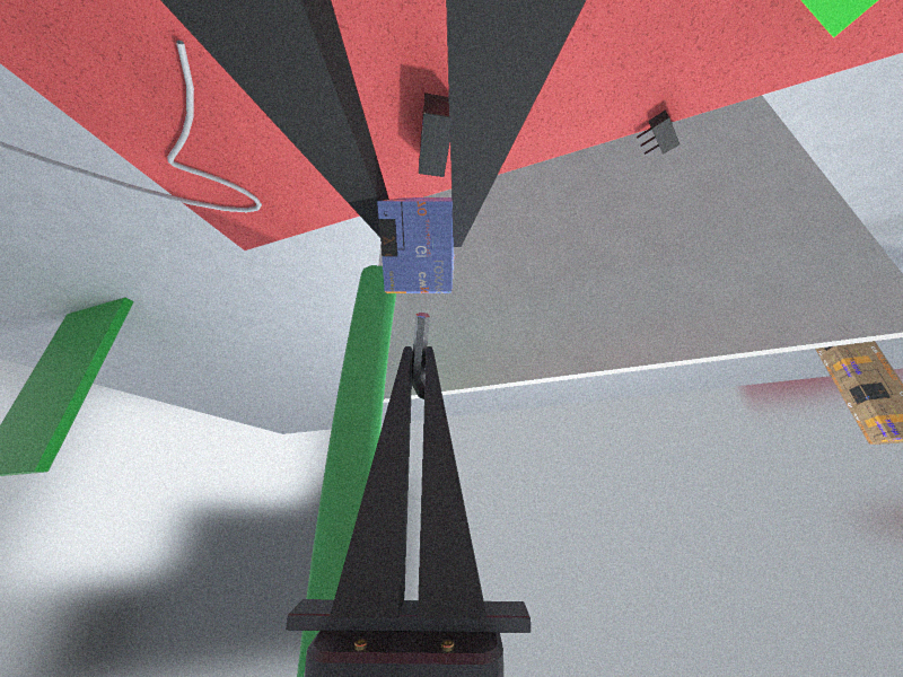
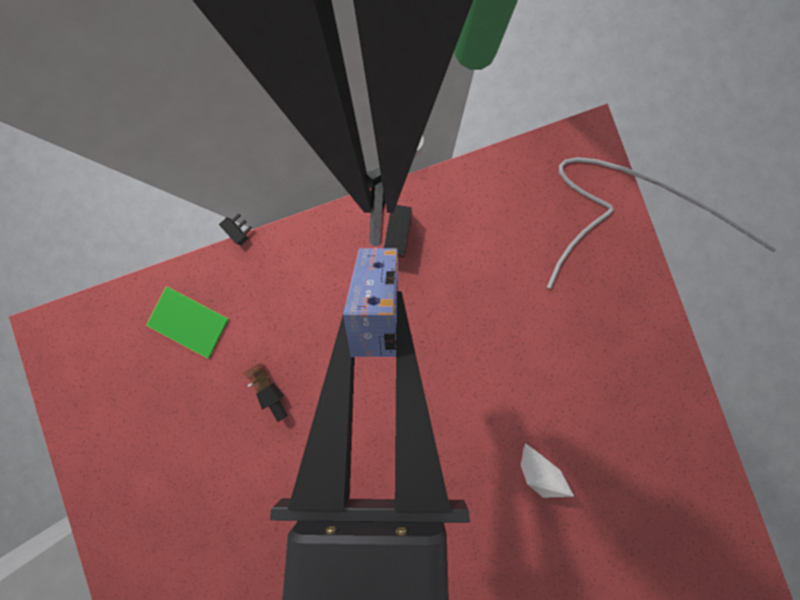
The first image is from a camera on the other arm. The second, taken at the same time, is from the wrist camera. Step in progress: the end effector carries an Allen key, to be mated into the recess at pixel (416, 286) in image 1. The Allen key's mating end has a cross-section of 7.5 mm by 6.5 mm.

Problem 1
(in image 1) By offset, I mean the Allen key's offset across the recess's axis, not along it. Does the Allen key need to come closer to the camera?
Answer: Yes.

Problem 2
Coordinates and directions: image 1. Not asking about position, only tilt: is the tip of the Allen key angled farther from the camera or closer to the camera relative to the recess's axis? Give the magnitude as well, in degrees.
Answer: 1° closer

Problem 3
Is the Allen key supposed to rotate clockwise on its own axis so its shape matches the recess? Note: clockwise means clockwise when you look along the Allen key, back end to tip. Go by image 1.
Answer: no

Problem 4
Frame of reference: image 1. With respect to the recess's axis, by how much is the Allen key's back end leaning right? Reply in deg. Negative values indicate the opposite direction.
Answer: -7

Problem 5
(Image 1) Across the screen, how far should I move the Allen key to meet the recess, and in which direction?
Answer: 3 mm to the left
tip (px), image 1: (423, 314)
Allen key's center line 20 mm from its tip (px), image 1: (419, 350)
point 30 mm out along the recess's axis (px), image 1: (419, 351)
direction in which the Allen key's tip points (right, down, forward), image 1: [0.12, -0.92, -0.37]
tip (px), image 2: (375, 243)
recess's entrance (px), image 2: (374, 300)
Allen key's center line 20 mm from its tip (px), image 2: (377, 209)
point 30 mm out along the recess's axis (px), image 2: (369, 252)
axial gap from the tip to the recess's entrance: 21 mm
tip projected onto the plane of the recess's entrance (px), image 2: (377, 274)
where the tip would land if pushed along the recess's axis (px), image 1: (421, 273)
